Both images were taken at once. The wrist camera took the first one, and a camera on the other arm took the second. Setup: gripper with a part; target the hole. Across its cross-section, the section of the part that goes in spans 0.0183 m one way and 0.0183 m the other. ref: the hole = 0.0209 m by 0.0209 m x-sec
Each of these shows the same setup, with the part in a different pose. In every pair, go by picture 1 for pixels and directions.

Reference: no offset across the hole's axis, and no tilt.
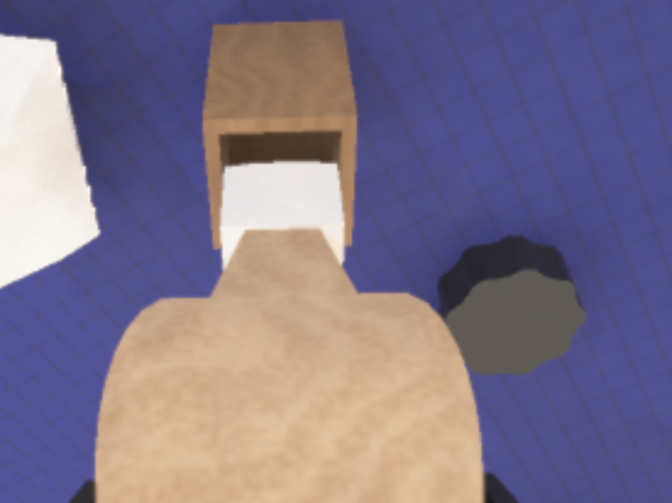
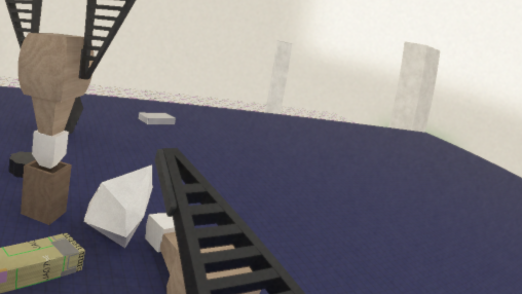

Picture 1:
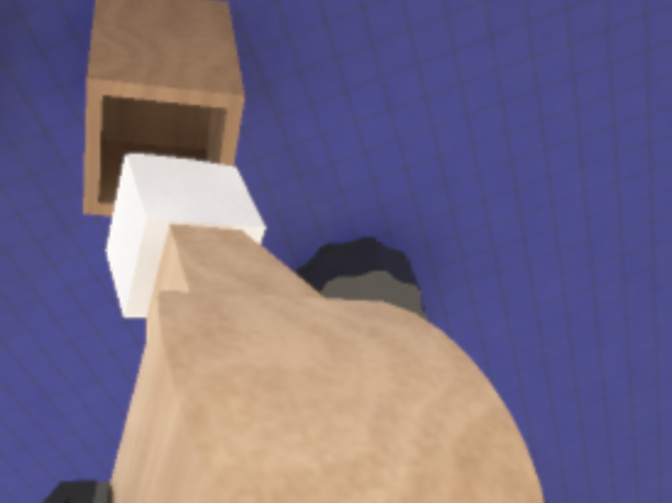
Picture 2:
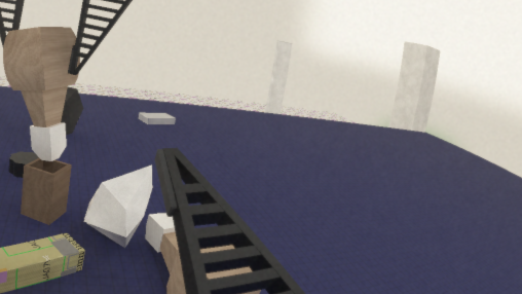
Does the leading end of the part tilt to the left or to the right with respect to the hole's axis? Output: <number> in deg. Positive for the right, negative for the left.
-10.5
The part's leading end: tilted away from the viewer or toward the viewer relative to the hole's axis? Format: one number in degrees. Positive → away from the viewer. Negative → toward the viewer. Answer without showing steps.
-0.9
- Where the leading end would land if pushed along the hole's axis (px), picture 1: [159, 167]

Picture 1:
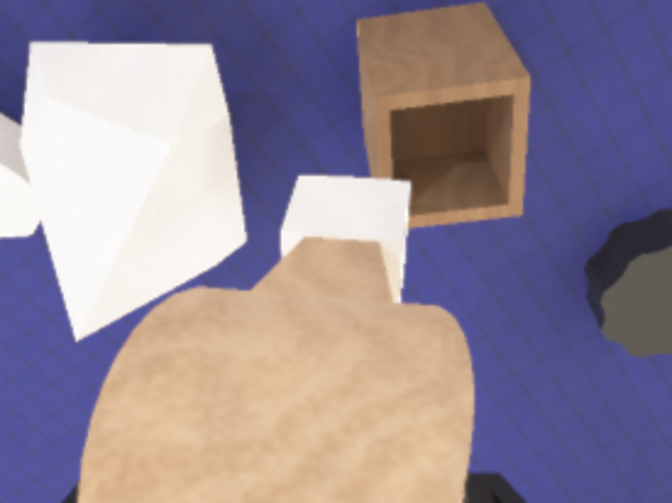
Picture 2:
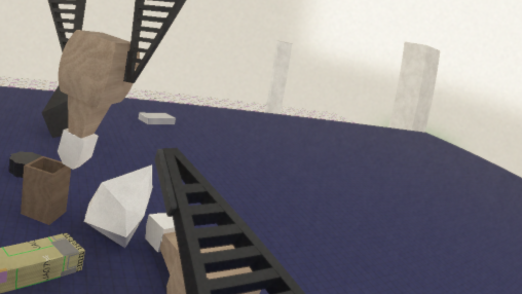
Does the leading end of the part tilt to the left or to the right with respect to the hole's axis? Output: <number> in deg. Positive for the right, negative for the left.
10.0
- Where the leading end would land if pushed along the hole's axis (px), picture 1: [356, 191]
